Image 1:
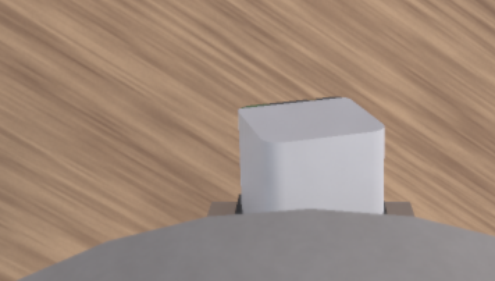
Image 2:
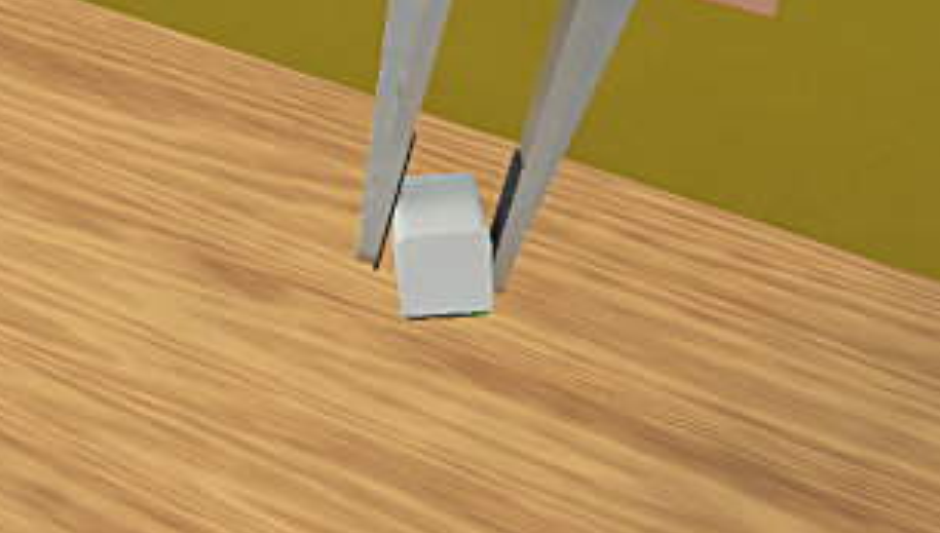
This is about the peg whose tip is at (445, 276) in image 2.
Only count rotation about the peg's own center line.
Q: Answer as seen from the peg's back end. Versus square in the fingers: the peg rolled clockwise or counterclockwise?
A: Clockwise
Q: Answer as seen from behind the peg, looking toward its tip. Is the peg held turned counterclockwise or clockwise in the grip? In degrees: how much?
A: 18° clockwise
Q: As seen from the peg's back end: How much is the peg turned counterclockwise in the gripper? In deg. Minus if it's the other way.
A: -18
